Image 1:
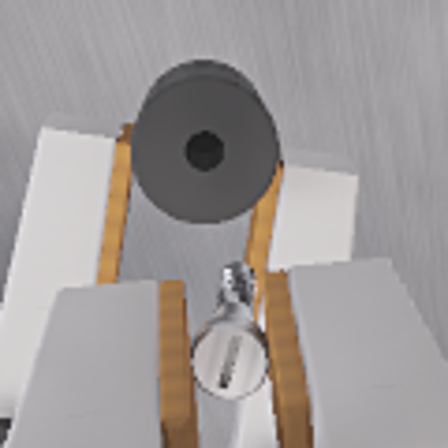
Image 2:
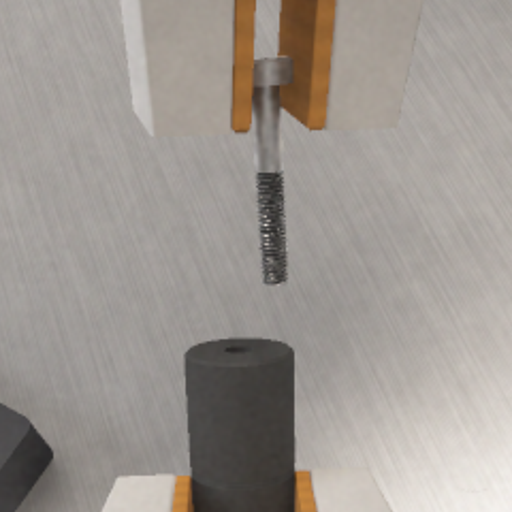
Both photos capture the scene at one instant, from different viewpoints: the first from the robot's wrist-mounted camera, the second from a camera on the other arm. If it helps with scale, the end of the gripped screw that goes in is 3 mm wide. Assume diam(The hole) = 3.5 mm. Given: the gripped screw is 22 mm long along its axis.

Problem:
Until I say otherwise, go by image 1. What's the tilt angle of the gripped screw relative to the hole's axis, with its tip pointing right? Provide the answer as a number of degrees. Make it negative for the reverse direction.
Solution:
+3
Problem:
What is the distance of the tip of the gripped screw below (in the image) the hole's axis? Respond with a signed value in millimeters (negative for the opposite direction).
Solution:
+9.6
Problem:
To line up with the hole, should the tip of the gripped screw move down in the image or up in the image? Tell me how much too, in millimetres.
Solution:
up, 9.6 mm
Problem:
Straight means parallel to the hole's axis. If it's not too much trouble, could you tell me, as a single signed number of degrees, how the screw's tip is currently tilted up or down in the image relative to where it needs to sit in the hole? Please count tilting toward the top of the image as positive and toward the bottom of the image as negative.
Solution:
+5°
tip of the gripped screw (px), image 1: (237, 278)
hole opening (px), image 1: (204, 151)
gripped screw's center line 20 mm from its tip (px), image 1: (230, 355)
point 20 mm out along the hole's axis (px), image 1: (206, 180)
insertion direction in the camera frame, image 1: [0.00, -0.18, 0.98]
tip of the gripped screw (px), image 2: (275, 282)
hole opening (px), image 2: (238, 349)
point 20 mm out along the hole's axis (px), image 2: (233, 174)
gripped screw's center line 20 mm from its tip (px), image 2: (264, 77)
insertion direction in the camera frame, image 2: [0.03, 0.93, 0.36]
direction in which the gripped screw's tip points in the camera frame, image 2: [0.08, 0.89, 0.44]
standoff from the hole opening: 9.3 mm
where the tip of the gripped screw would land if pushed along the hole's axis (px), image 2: (276, 367)
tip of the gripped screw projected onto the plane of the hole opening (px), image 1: (234, 258)
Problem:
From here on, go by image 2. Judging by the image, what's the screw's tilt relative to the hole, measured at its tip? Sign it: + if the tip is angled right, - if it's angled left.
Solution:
2°
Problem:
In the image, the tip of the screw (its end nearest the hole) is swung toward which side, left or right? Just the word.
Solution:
right
